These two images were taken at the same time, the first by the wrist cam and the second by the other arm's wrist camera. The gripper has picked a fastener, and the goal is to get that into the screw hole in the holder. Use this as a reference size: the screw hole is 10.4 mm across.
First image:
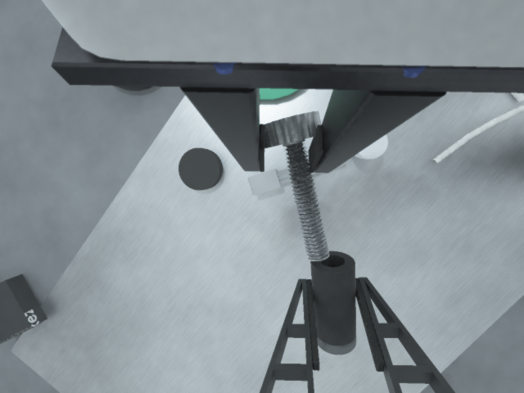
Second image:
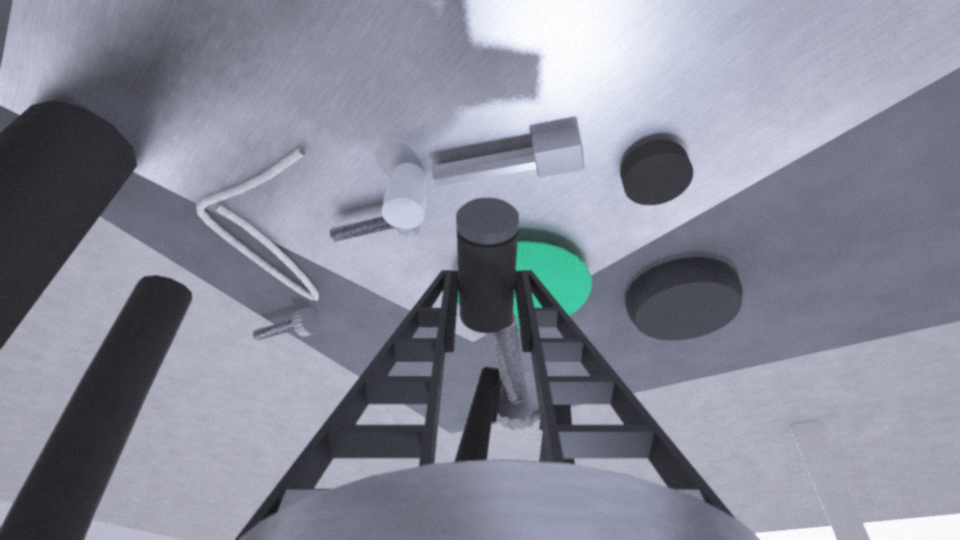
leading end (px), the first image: (318, 256)
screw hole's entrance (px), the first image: (332, 260)
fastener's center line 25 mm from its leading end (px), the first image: (306, 202)
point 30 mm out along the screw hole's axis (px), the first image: (329, 194)
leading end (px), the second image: (502, 318)
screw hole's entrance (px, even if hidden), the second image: (486, 314)
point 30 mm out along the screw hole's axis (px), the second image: (485, 369)
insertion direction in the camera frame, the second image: [0.00, -0.77, -0.64]
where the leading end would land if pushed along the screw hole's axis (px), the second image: (502, 314)
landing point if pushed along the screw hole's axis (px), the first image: (318, 261)

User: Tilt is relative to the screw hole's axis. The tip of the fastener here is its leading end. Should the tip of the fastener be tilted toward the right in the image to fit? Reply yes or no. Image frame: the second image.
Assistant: yes

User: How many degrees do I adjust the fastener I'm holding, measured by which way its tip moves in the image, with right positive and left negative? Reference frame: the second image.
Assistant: 8°

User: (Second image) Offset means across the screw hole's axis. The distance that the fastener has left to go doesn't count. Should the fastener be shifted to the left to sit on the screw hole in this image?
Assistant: Yes

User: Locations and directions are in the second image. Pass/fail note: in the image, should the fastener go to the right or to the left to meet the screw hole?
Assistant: To the left

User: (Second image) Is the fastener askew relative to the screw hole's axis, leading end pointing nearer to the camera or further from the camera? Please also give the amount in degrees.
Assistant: 5° nearer

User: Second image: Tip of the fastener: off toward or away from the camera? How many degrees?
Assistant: Toward, 5°
